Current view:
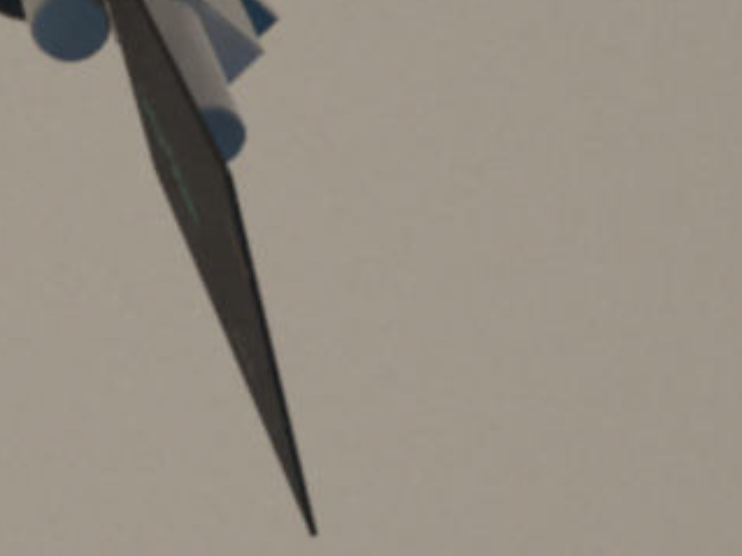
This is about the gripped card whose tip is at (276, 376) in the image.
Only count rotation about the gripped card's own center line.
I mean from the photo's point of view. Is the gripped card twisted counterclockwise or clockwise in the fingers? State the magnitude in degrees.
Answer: clockwise, 32°
